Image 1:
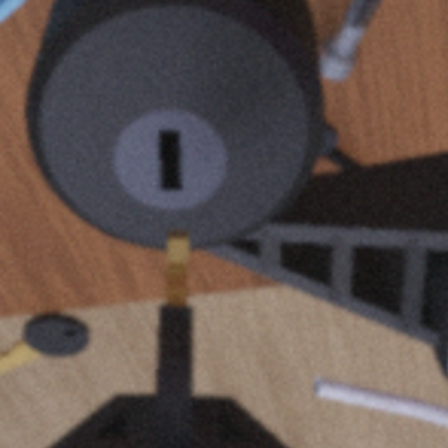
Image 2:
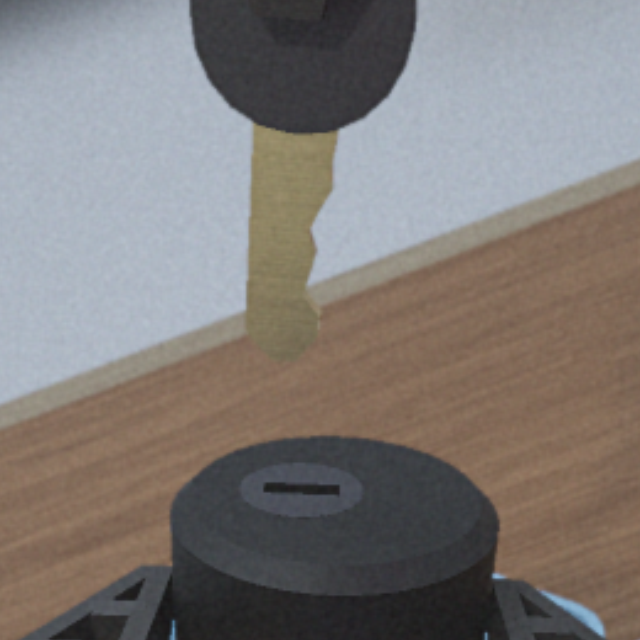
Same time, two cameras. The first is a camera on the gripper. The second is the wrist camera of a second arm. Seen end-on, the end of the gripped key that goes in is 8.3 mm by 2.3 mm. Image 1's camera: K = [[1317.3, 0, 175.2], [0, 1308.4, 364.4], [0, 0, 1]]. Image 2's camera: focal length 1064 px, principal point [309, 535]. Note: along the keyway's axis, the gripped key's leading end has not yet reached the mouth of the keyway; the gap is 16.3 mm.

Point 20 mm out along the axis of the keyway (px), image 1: [162, 245]
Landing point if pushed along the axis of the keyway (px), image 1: [183, 175]

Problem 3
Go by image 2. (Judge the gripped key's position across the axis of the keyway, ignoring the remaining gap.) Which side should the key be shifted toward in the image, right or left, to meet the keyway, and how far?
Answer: Right, 2.2 mm

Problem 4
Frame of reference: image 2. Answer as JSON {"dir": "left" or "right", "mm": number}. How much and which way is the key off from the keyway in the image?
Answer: {"dir": "left", "mm": 2.2}
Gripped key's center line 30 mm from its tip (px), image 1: [174, 392]
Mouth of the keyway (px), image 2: [301, 489]

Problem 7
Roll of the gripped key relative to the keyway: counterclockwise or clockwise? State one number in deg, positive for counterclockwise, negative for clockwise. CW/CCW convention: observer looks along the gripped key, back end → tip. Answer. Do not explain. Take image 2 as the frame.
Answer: -3
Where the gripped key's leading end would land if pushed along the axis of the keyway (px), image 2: [282, 494]
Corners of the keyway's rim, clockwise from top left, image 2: [264, 482], [339, 485], [339, 495], [262, 493]

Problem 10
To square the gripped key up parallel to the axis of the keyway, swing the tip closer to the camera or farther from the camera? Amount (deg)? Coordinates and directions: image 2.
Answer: Closer, 2°

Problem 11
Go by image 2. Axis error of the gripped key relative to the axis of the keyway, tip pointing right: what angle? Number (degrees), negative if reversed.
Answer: -3

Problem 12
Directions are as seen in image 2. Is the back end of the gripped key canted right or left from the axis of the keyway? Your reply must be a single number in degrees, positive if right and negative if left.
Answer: 3

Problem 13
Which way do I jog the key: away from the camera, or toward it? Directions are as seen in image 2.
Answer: away

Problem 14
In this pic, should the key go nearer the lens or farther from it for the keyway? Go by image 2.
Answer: Farther
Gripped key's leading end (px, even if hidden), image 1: [178, 243]
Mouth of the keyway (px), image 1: [170, 161]
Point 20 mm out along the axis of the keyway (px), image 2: [305, 320]
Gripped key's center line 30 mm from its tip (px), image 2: [302, 51]
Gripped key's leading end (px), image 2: [284, 357]
